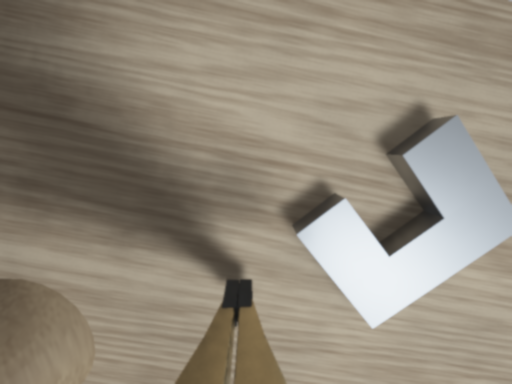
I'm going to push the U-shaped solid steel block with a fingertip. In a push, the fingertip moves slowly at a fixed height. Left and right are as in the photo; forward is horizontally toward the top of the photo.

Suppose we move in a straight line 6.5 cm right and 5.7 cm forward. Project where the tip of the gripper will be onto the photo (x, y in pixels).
(370, 180)

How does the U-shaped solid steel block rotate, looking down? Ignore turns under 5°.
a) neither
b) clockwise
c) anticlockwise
b

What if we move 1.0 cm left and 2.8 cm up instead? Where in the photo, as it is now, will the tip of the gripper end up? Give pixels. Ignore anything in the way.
(212, 327)
